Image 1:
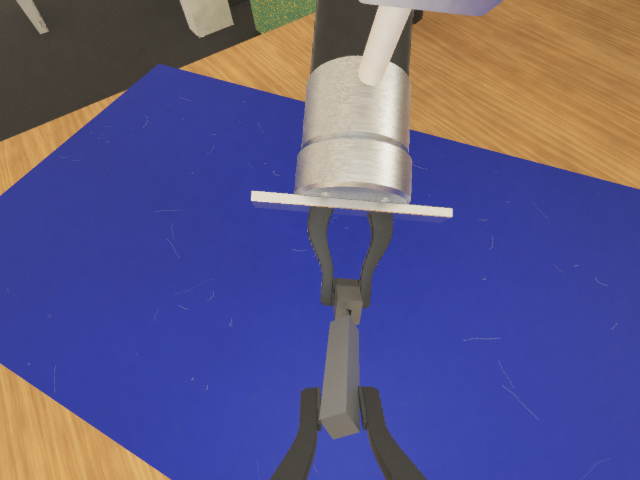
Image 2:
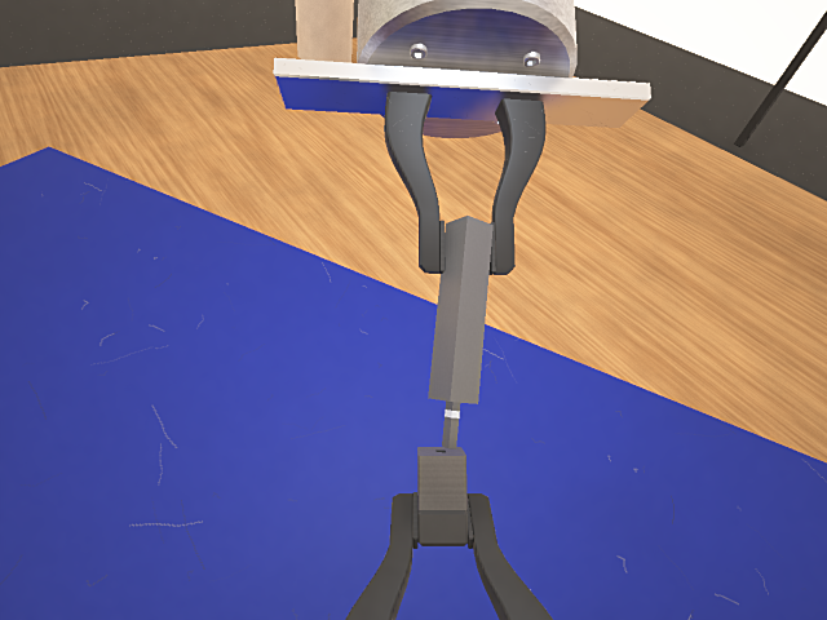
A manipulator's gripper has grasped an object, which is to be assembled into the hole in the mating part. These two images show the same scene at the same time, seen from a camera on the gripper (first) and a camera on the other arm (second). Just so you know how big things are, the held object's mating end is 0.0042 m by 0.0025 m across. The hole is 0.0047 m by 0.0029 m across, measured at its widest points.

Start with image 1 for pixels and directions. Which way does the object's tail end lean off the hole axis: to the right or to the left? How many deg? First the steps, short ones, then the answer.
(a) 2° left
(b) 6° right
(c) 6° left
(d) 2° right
Tip at [345, 310]
50 mm back along its center line: [341, 384]
If it were straight, that would be at [355, 384]
The difference has a component of 13.5 px to the left
At about 2.51 px/mm, that's 13.5 / 2.51 = 5.4 mm
Its tail end leans asin(5.4 / 50) = 6° that way, so its tip points to the right
Final answer: c
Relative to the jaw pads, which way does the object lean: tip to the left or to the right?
right
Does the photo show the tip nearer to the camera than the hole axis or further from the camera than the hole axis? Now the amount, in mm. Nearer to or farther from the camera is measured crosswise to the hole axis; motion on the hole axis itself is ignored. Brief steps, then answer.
Image 1: tip at [345, 310], hole at [348, 312]
Image 2: tip at [448, 447], hole at [440, 451]
Let g be the gap along the axis, d the offset away from image 1's camera, and s the offset to the right in image 1
s ≈ -1.5 mm
In image 1 it looks -1.4 mm out along the axis: 0.59 g + 0.81 d + 0.01 s = -1.4
In image 2 it looks 1.0 mm out along the axis: 0.99 g + 0.15 d - 0.05 s = 1.0
Solving: g = 1.3 mm, d = -2.7 mm
Final answer: 2.7 mm nearer
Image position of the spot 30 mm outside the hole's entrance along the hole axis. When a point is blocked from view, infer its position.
[354, 351]
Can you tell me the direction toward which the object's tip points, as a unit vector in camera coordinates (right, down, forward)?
[0.09, -0.39, 0.91]
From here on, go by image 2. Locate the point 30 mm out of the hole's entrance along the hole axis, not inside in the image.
[439, 349]
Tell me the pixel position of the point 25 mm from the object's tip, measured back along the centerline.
[456, 361]
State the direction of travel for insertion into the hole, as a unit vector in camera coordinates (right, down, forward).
[0.00, 0.99, -0.15]
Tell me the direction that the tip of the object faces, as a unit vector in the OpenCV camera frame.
[-0.11, 0.98, -0.16]
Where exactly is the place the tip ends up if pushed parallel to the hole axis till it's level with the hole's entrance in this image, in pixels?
[448, 452]
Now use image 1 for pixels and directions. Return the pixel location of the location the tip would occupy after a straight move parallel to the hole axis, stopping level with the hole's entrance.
[345, 308]
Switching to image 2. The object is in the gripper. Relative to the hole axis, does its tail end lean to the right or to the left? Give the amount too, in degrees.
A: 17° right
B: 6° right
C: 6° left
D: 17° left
B
